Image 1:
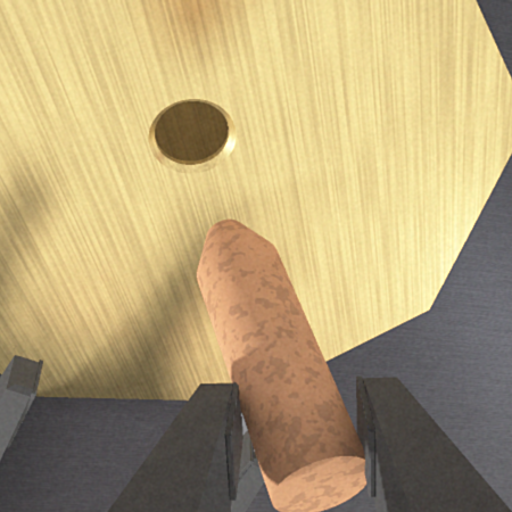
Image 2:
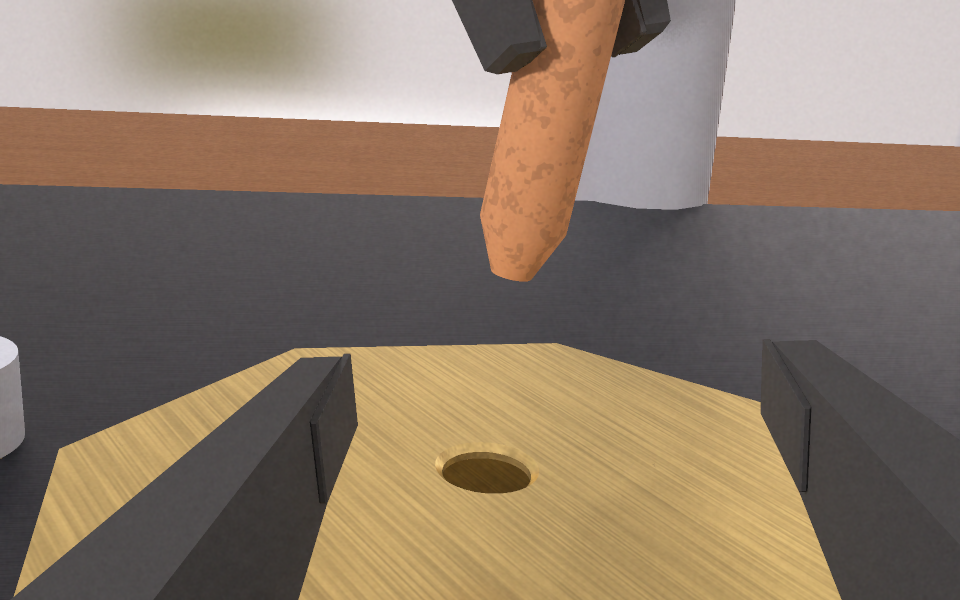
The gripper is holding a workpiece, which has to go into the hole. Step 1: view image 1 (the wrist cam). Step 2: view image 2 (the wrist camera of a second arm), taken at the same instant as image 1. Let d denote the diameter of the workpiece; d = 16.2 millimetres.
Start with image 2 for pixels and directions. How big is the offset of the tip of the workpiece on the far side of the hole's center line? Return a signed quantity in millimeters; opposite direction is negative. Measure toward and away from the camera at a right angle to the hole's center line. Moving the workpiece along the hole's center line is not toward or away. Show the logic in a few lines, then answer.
Image 2: leading end at (511,274), hole at (487,466)
Image 1: leading end at (225,234), hole at (192,137)
Let g be the gap along the axis, d the offset away from image 2's camera, and s the offset to the right in image 2
s ≈ 1.4 mm
In image 2 it looks 35.5 mm out along the axis: 0.88 g + 0.48 d = 35.5
In image 1 it looks 19.1 mm out along the axis: 0.57 g - 0.69 d + 0.44 s = 19.1
Solving: g = 37.9 mm, d = 4.5 mm
=> 4.5

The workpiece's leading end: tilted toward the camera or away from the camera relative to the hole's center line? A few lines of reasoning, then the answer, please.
If it were straight, the workpiece would be seen about 72° from end-on
It's seen about 75° from end-on
Its rear end leans 75 - 72 = 3° away from the camera, so its leading end points toward the camera
=> toward

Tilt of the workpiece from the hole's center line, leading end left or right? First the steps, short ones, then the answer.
Leading end at (511,274)
30 mm back along its center line: (549,114)
If it were straight, that would be at (525,112)
The difference has a component of 23.7 px right
At about 5.68 px/mm, that's 23.7 / 5.68 = 4.2 mm
Its rear end leans asin(4.2 / 30) = 8° that way, so its leading end points left
=> left

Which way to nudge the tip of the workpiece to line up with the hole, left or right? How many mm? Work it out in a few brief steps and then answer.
Leading end at (511,274), hole at (487,466)
Gap along the axis ≈ 37.9 mm
Pushed straight in, it lands at (495,456)
Its miss has a component of 7.1 px right
Scale that way ≈ 5.11 px/mm
Offset = 7.1 / 5.11 = 1.4 mm
=> 1.4 mm left
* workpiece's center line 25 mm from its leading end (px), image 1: (261,327)
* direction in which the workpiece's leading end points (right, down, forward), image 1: [-0.26, -0.74, 0.62]
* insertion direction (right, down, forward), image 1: [-0.12, -0.75, 0.65]
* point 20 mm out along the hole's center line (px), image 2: (495,372)
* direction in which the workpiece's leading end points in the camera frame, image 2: [-0.21, 0.93, 0.29]
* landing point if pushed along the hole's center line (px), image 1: (206,123)

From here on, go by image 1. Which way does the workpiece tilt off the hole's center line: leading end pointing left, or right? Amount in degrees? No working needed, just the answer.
8 deg left

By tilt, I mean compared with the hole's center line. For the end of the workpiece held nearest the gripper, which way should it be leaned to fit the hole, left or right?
left

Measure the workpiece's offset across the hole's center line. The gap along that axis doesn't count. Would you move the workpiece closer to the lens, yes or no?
No

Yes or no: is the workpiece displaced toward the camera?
Yes
